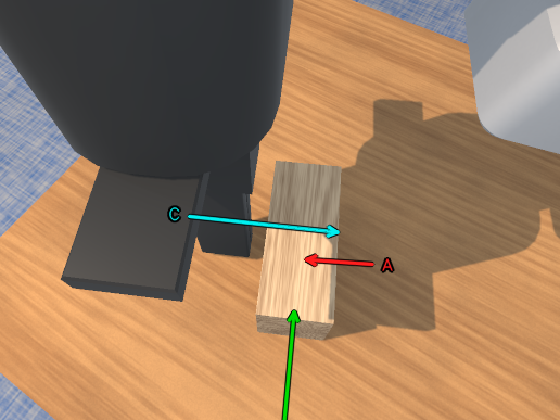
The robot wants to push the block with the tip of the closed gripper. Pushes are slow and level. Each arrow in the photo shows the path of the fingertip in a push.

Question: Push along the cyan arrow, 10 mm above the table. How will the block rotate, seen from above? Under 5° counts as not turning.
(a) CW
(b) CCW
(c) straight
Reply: a
